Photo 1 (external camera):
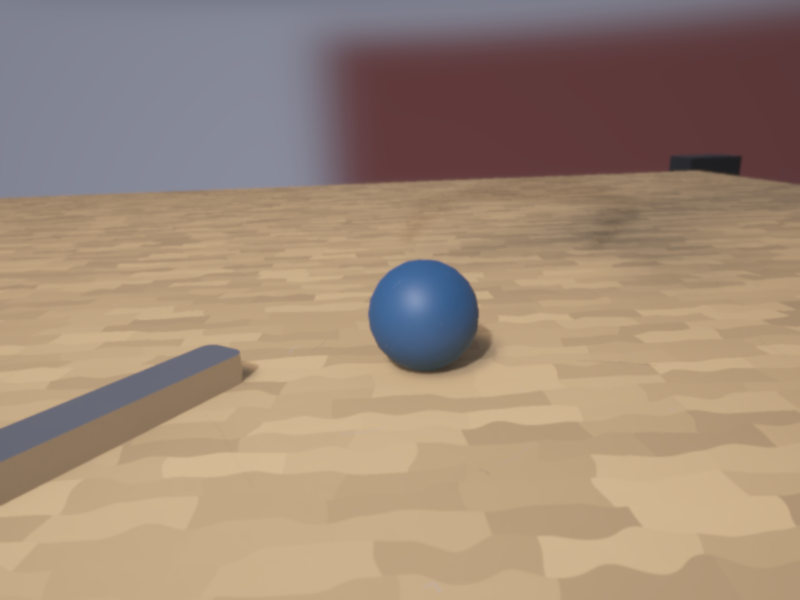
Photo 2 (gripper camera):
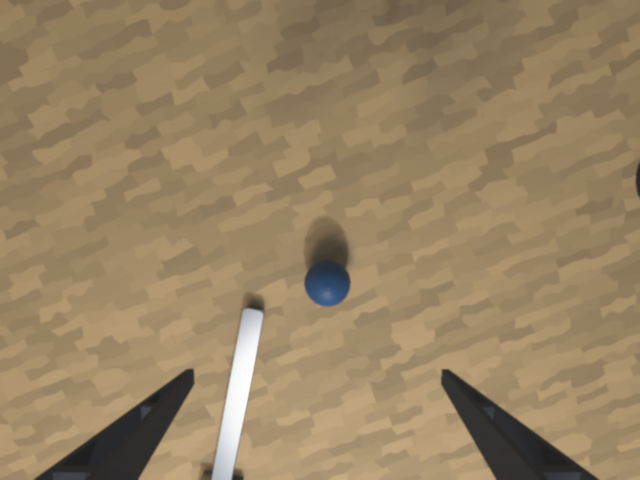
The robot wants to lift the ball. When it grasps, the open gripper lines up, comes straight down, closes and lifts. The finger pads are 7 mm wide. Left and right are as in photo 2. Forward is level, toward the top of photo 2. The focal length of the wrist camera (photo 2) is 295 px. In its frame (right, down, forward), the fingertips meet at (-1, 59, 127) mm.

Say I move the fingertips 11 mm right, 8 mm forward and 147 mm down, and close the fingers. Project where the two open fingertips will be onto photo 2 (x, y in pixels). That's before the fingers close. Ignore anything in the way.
(272, 274) and (387, 274)

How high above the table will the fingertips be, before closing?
12 mm

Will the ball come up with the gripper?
Yes.

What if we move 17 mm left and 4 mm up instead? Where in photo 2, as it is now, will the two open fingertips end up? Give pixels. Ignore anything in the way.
(149, 382) and (404, 382)

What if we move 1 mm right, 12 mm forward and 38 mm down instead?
(224, 315) and (415, 315)
